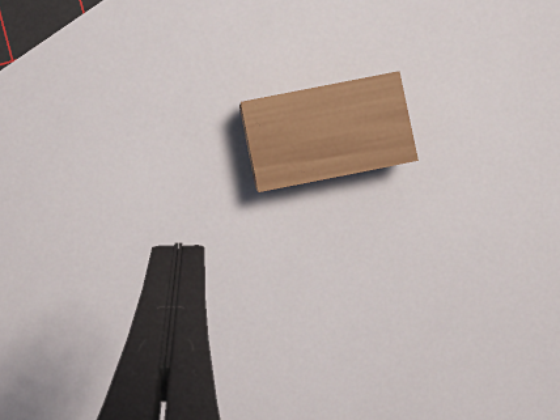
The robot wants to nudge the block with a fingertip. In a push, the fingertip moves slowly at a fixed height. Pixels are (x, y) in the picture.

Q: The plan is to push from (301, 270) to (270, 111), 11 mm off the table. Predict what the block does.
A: It slides, and turns clockwise by about 45° (seen from above).
